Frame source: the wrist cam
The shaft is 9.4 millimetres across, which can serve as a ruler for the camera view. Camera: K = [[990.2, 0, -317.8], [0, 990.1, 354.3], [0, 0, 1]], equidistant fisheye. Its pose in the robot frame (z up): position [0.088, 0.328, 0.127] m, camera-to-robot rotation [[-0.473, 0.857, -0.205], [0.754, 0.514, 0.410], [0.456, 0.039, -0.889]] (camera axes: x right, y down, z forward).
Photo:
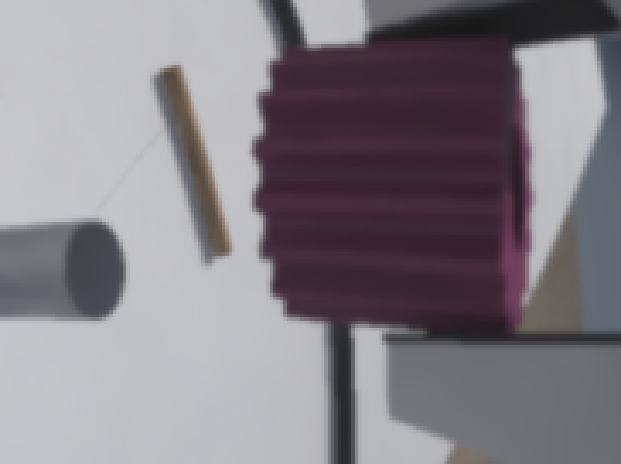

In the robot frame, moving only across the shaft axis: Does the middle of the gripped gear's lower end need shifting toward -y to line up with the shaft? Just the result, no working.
yes
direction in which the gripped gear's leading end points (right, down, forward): [-0.57, -0.09, 0.82]
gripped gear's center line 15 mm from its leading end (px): (456, 186)
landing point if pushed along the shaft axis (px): (154, 196)

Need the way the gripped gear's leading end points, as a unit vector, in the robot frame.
[0.02, -0.14, -0.99]

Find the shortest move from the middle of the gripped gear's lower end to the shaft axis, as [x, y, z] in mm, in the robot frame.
[11.8, -4.2, 0.0]

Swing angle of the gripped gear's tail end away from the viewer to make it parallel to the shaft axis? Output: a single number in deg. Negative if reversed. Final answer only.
-7
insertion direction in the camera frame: [-0.46, -0.04, 0.89]

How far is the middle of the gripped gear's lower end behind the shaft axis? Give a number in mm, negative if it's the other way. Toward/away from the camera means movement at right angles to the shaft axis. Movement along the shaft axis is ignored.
11

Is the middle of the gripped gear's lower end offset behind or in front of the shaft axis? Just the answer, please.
behind

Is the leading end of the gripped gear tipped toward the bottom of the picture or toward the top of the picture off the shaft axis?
up

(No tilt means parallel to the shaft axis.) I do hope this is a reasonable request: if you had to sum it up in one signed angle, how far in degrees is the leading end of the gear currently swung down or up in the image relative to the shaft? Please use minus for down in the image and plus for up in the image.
+4°
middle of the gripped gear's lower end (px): (300, 184)
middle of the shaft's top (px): (96, 269)
